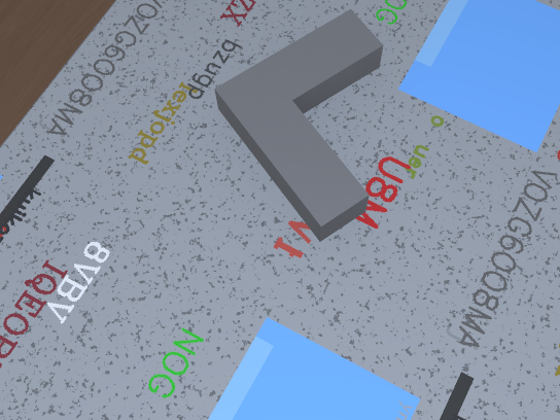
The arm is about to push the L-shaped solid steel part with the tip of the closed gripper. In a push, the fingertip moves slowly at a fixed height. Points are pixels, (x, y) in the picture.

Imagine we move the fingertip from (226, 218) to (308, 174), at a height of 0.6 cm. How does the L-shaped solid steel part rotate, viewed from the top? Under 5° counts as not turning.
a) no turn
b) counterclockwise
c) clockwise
b

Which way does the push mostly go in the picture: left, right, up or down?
right
